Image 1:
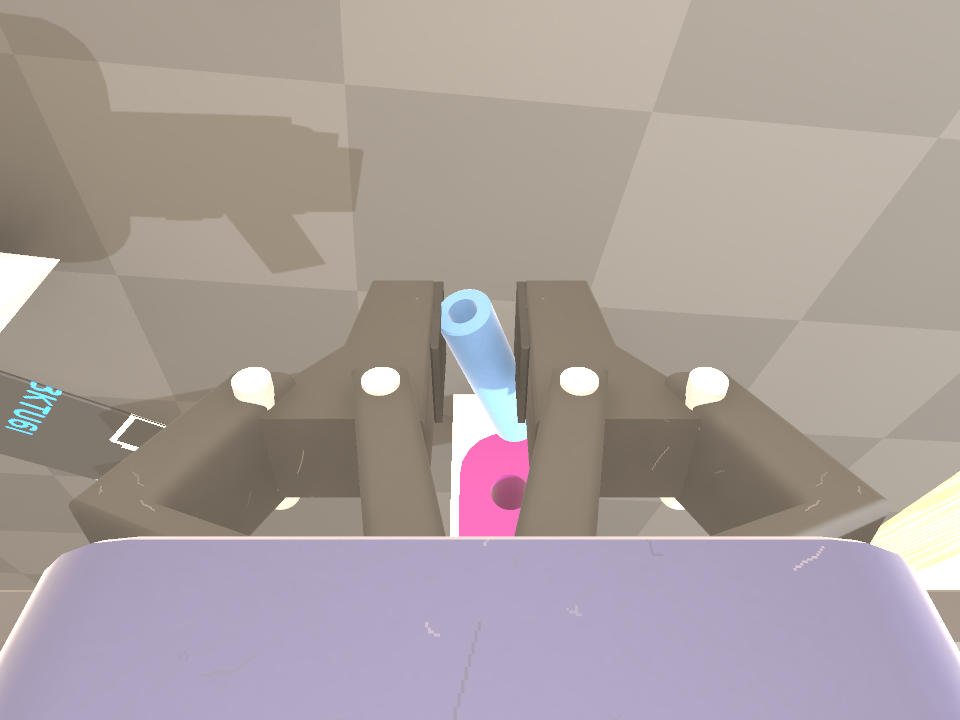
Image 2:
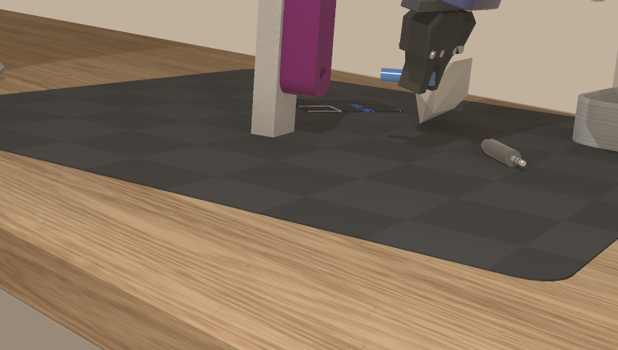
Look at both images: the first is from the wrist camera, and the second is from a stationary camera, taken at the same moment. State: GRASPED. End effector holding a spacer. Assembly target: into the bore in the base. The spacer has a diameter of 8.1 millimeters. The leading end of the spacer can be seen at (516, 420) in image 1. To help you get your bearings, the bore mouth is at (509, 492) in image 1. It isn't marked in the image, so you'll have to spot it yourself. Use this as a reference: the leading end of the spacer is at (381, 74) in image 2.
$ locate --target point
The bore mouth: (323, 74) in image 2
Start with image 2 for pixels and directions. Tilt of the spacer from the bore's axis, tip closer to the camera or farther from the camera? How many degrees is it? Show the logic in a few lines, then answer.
If it were straight, the spacer would be seen about 69° from end-on
It's seen about 84° from end-on
Its rear end leans 84 - 69 = 15° farther from the camera, so its tip points closer to the camera
Answer: 15° closer
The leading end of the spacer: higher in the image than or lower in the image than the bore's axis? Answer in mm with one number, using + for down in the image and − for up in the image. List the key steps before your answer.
Tip at (381, 74), bore at (323, 74)
Gap along the axis ≈ 38.0 mm
Pushed straight in, it lands at (323, 67)
Its miss has a component of 6.8 px up in the image
Scale that way ≈ 1.65 px/mm
Offset = 6.8 / 1.65 = 4.1 mm
Answer: -4.1
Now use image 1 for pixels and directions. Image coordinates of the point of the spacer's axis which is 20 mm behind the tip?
(485, 357)
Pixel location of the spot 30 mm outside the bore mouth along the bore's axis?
(515, 423)
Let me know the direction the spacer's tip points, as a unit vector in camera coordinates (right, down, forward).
[0.28, 0.55, 0.79]
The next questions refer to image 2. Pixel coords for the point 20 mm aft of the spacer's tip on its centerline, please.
(414, 77)
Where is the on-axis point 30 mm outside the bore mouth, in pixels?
(368, 80)
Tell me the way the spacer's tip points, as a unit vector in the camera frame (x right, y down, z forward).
[-0.98, -0.10, 0.17]
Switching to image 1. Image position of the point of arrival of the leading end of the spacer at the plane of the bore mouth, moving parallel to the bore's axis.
(509, 509)
